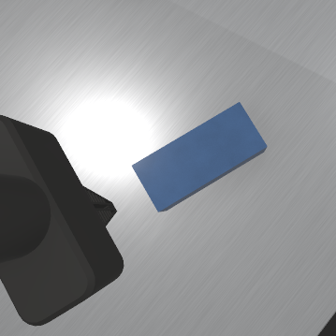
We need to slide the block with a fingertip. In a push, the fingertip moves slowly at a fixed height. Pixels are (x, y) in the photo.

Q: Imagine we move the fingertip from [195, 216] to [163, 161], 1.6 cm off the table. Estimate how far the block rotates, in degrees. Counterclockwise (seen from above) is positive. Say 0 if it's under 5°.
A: -42
